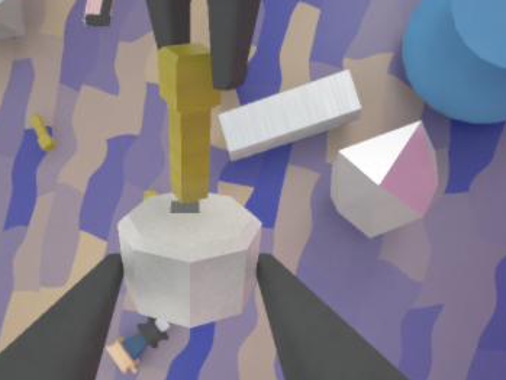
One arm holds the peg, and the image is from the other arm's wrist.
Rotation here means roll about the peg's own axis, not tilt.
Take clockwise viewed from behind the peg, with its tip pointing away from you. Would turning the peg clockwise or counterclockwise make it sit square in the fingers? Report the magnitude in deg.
counterclockwise, 15.5°

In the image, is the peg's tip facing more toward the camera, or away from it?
away
